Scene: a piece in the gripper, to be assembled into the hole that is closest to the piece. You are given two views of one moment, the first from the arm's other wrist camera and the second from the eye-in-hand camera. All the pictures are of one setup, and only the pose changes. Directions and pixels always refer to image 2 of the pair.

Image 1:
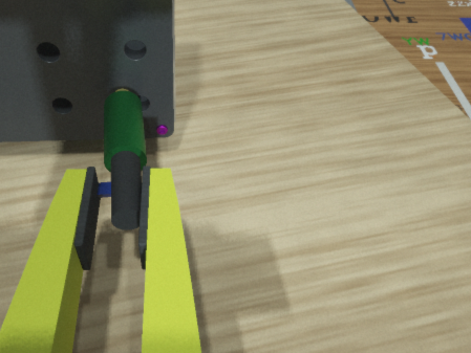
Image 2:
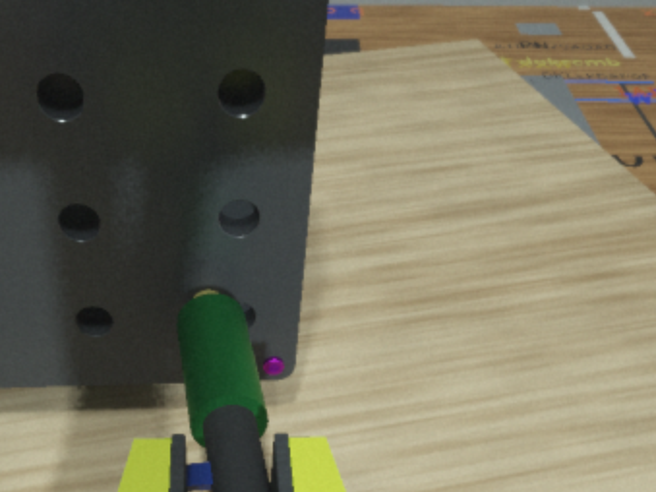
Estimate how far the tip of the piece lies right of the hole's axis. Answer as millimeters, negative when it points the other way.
-7
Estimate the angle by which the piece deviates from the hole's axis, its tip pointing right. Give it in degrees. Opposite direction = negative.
-5
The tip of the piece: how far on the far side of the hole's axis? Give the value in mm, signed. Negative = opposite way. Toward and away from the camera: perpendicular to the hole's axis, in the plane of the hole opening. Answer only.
-5
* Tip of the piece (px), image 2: [207, 303]
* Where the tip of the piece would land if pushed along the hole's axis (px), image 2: [207, 302]

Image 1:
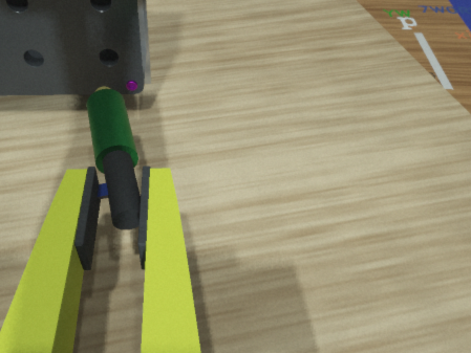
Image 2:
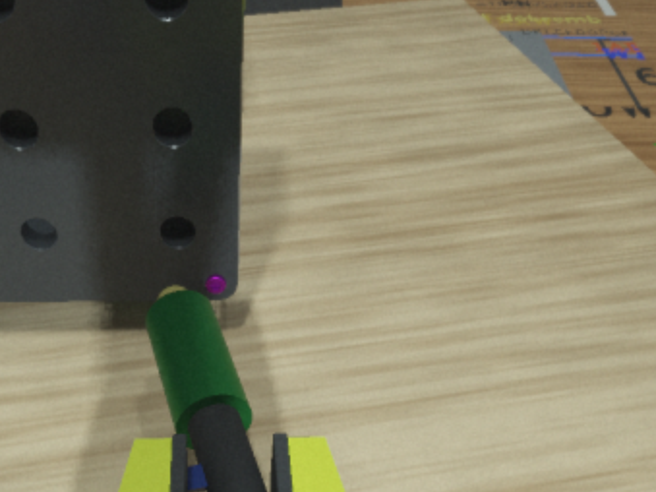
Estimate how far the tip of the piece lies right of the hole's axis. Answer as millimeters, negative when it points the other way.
0
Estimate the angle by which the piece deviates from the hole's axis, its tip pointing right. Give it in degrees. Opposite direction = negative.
-13
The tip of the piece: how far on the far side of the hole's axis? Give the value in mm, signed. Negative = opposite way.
4
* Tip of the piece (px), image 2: [173, 299]
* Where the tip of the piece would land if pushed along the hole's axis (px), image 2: [176, 245]
